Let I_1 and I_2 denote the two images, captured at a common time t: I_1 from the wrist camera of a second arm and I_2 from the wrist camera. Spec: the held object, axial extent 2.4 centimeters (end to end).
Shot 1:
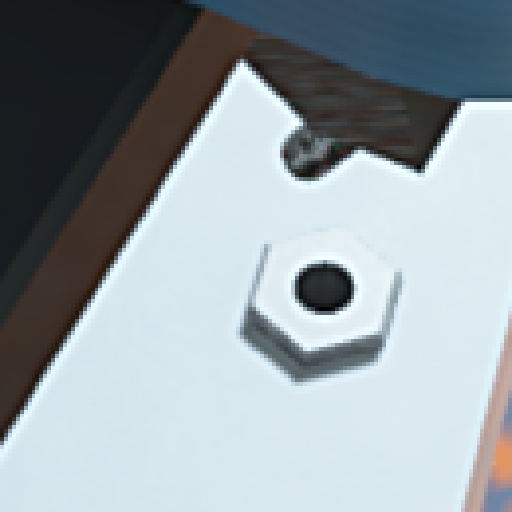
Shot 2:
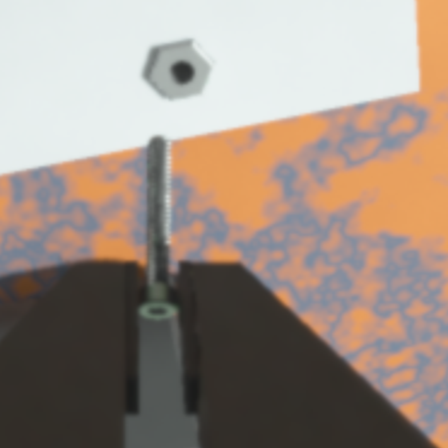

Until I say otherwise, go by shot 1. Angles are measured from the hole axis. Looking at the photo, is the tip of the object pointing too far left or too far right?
It's pointing too far left.
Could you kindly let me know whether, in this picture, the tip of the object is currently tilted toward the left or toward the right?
The tip is tilted toward the left.
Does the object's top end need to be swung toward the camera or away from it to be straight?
The top end needs to be swung away from the camera.
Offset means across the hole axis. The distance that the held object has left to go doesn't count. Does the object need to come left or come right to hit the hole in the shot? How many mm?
Right, 1.3 mm
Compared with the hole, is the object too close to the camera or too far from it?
Too close
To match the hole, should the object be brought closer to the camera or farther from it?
Farther
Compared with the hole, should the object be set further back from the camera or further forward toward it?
Further back
